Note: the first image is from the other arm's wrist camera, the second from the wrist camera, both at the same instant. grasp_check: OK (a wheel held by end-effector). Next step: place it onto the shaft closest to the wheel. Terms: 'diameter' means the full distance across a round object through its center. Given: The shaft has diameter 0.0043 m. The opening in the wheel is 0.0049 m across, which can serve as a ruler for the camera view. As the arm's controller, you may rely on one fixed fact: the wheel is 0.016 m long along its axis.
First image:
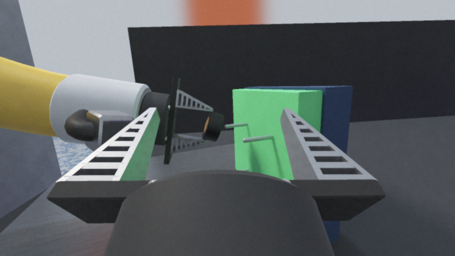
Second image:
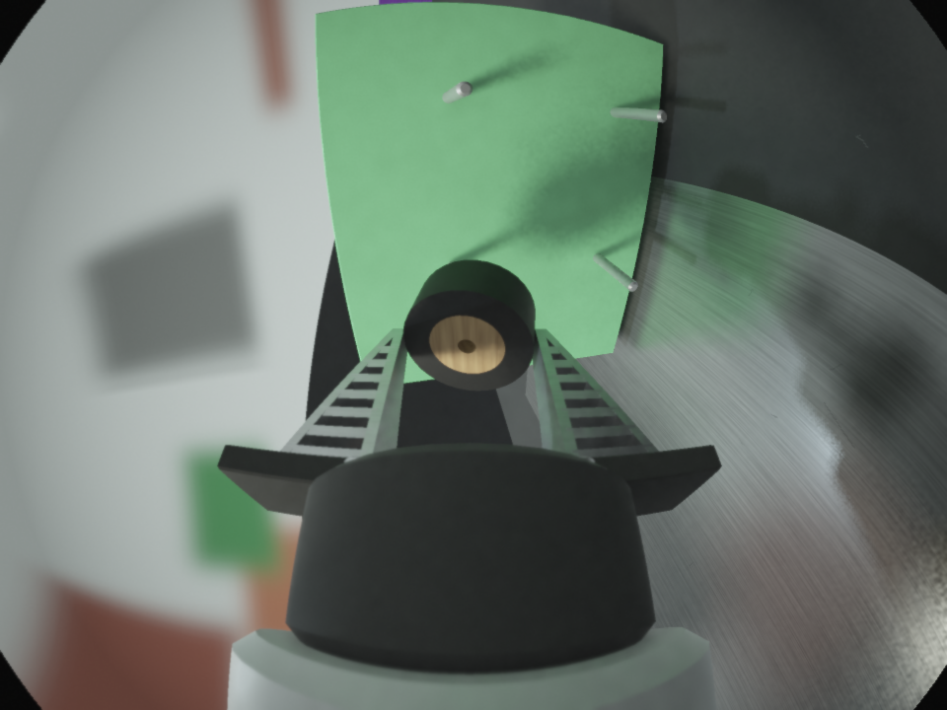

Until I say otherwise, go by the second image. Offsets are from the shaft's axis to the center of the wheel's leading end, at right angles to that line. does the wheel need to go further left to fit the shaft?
yes
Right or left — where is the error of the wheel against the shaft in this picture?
Right
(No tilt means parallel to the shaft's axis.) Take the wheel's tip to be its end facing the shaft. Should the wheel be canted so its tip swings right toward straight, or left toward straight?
Left
